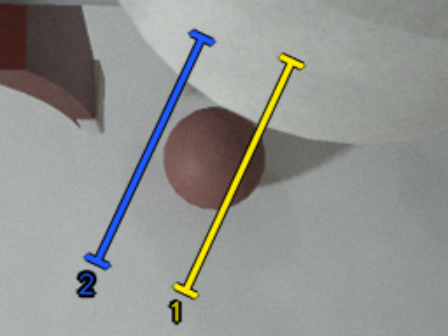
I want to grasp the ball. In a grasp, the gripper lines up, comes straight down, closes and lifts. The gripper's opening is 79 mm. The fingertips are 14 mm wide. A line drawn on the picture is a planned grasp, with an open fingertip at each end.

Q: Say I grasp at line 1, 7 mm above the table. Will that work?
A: Yes
